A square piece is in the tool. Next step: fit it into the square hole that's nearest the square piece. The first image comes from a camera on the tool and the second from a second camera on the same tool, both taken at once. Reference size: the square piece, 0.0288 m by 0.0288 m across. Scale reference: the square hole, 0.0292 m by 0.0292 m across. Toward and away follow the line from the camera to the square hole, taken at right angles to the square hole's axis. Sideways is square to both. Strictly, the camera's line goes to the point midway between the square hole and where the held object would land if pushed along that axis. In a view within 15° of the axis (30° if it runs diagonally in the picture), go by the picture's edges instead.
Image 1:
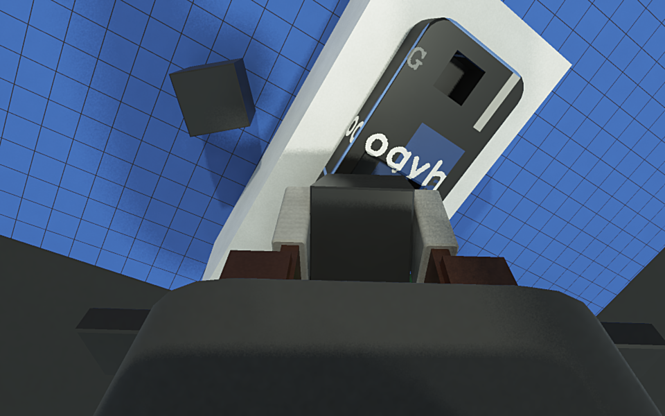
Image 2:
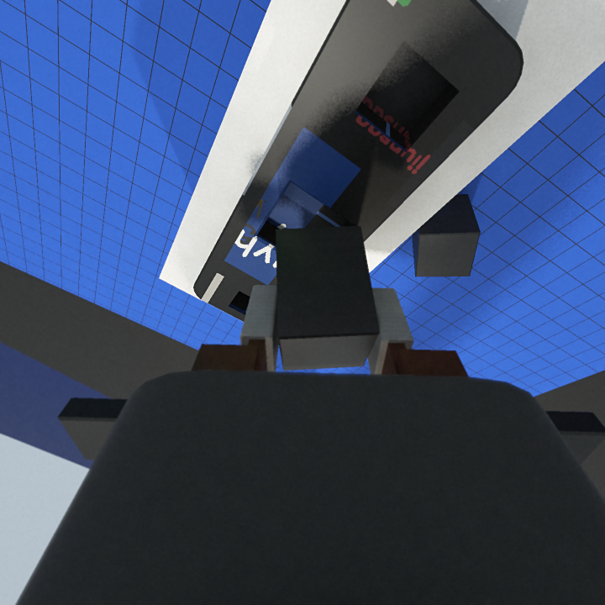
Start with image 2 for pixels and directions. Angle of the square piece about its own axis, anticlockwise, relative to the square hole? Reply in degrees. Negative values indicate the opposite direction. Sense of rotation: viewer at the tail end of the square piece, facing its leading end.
31
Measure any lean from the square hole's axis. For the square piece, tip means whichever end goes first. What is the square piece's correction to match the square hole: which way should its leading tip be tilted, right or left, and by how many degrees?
Right, 16 degrees
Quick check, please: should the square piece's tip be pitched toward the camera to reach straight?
No
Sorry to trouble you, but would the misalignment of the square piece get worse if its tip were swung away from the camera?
No
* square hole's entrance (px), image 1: (375, 199)
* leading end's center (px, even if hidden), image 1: (363, 211)
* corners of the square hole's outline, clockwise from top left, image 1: (366, 153), (422, 186), (383, 239), (327, 211)
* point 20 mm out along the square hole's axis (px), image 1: (387, 221)
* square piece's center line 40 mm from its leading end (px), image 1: (360, 238)
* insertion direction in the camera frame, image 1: [-0.13, -0.42, 0.90]
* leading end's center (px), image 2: (316, 252)
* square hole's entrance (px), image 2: (303, 232)
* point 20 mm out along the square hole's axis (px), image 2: (293, 263)
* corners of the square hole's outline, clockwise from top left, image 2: (290, 183), (355, 227), (313, 272), (255, 237)
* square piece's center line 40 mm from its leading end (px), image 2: (326, 353)
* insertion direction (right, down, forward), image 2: [0.18, -0.70, 0.69]
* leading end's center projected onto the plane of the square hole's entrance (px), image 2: (321, 235)
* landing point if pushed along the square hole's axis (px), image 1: (358, 199)
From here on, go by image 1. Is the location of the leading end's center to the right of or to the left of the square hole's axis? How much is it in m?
left, 0.006 m
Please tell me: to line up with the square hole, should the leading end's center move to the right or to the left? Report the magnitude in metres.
right, 0.006 m
